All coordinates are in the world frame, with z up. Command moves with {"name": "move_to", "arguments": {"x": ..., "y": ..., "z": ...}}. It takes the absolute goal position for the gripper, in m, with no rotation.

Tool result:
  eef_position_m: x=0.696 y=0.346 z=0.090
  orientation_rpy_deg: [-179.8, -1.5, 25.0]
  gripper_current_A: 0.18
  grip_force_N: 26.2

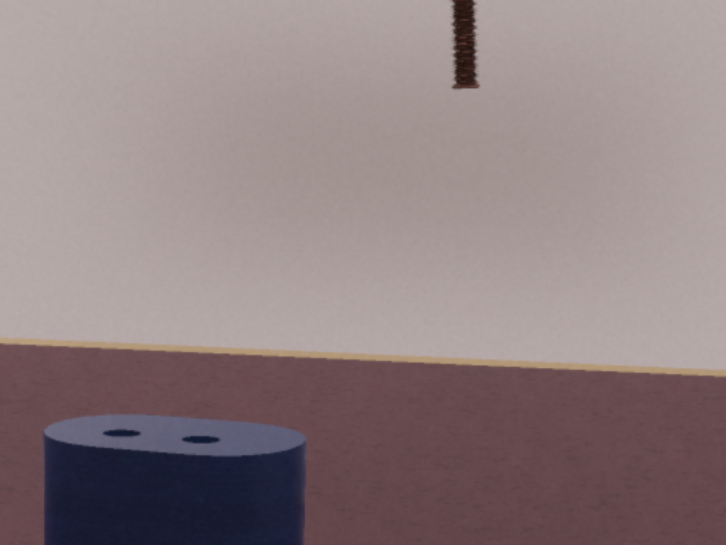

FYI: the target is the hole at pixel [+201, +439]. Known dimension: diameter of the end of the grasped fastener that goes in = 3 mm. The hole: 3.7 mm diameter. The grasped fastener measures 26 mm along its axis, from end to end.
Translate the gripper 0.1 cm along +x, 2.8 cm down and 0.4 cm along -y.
{"name": "move_to", "arguments": {"x": 0.697, "y": 0.342, "z": 0.062}}
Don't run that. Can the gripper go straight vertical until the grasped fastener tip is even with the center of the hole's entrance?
{"name": "move_to", "arguments": {"x": 0.696, "y": 0.346, "z": 0.058}}
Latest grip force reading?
26.2 N
